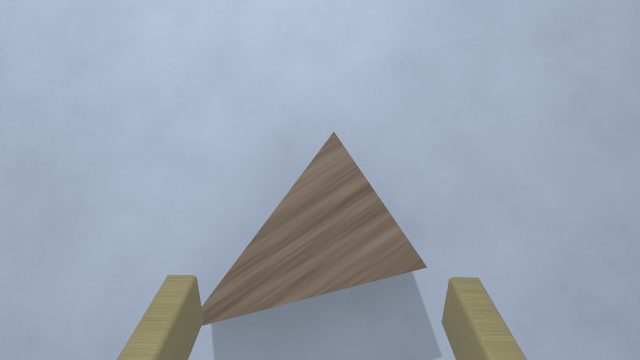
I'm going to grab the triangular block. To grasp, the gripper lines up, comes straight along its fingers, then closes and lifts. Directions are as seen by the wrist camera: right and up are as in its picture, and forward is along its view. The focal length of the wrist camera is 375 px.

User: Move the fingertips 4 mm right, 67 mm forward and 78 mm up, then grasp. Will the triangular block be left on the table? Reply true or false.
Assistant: true
